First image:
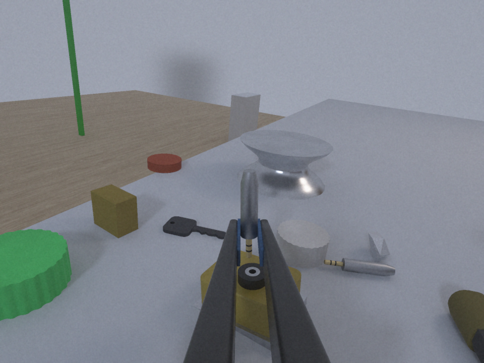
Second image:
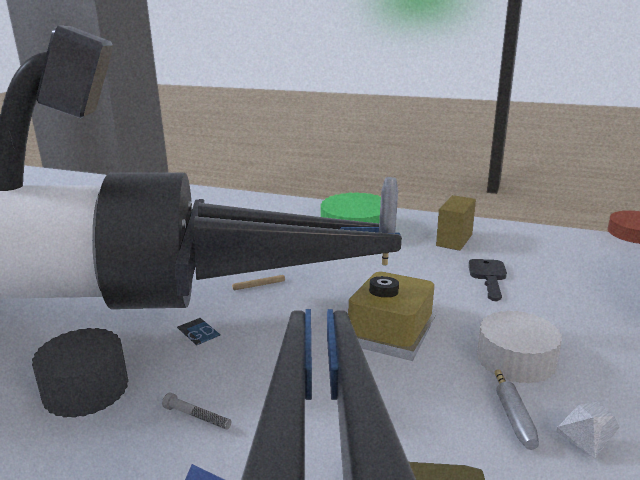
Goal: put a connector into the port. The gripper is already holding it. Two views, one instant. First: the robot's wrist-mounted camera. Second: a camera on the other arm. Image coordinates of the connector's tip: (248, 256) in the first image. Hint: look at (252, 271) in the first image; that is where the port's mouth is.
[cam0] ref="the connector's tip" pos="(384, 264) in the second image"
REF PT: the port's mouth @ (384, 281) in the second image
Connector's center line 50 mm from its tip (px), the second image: (390, 180)
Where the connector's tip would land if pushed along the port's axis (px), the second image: (383, 280)
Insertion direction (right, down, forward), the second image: [-0.02, 0.94, 0.33]
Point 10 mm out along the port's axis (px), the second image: (385, 265)
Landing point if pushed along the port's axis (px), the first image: (248, 271)
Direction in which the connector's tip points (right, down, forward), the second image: [-0.02, 0.94, 0.33]
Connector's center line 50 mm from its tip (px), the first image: (249, 172)
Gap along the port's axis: 9.8 mm
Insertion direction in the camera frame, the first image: [0.00, 0.94, 0.34]
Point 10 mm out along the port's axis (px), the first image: (252, 256)

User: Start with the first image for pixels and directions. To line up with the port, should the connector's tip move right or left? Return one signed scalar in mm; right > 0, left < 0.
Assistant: 2.2

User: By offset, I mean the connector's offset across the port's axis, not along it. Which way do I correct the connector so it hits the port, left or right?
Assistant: right
